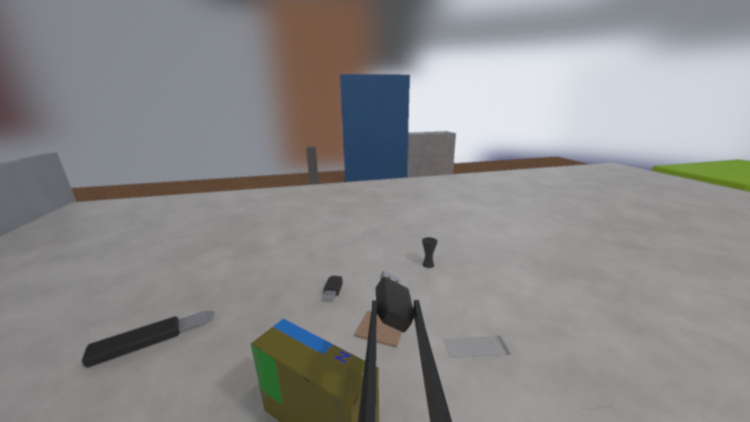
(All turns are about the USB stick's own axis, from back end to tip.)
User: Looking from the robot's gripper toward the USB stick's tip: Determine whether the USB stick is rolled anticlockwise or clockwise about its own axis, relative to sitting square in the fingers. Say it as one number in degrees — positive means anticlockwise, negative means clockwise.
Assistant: -31
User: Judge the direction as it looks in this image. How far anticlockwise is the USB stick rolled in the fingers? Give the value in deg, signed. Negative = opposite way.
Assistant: -31
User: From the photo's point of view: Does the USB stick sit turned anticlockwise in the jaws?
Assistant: no
